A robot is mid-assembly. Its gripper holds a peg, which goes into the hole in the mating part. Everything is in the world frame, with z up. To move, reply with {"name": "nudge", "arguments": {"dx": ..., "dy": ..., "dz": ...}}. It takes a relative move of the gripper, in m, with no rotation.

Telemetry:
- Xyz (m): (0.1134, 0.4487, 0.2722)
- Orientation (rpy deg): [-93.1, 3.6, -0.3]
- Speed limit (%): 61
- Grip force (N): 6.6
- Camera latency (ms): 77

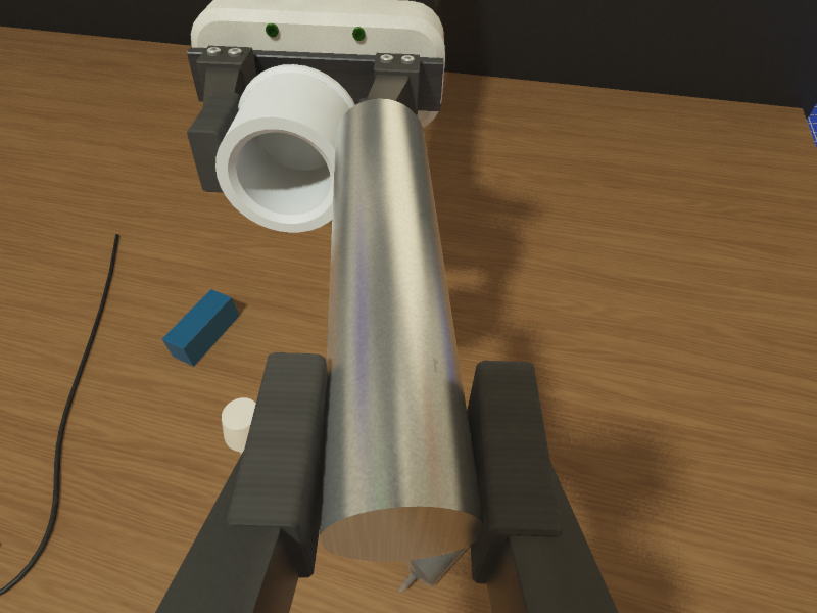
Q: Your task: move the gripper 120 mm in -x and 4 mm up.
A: {"name": "nudge", "arguments": {"dx": -0.1200, "dy": 0.0000, "dz": 0.0040}}
